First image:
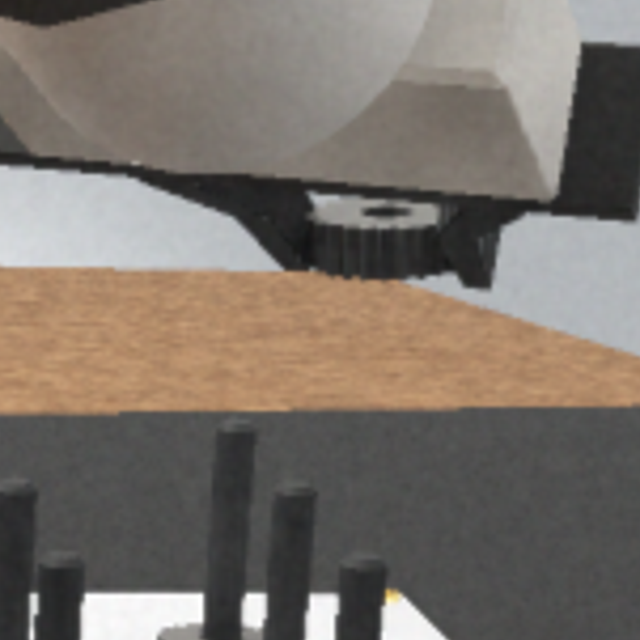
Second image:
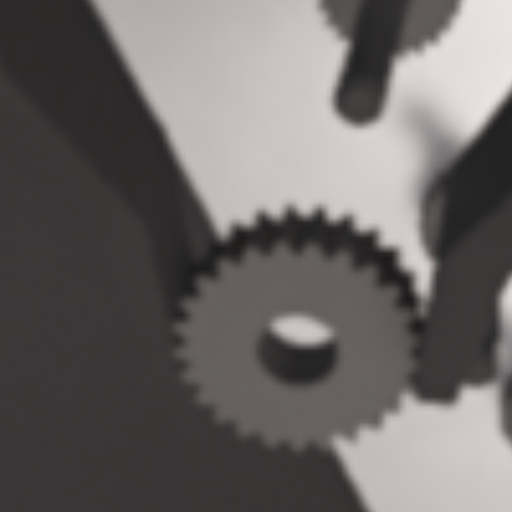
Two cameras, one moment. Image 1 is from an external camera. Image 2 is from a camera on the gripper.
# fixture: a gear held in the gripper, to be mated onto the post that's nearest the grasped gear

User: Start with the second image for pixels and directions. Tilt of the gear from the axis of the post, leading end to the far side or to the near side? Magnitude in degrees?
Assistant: Far side, 5°

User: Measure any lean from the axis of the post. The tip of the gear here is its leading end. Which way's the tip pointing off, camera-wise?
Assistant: Away from the camera.

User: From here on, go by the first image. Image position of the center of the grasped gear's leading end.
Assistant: [386, 263]

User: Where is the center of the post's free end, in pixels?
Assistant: [364, 556]

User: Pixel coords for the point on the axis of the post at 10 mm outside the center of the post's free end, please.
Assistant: [368, 497]

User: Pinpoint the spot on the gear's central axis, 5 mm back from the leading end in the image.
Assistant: [386, 232]

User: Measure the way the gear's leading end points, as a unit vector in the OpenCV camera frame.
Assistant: [0.04, 0.94, 0.33]

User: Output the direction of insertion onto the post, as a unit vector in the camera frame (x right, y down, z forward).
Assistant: [-0.03, 0.96, 0.28]

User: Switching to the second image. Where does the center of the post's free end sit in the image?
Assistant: [357, 106]

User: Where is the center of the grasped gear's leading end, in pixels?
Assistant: [305, 310]

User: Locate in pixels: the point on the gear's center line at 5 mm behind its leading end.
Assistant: [300, 335]

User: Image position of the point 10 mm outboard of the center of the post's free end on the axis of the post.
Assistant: [348, 139]

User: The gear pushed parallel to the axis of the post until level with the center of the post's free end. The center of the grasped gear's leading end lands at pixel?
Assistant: [358, 107]

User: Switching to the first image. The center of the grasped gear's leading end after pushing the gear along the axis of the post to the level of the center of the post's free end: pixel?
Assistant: [363, 555]
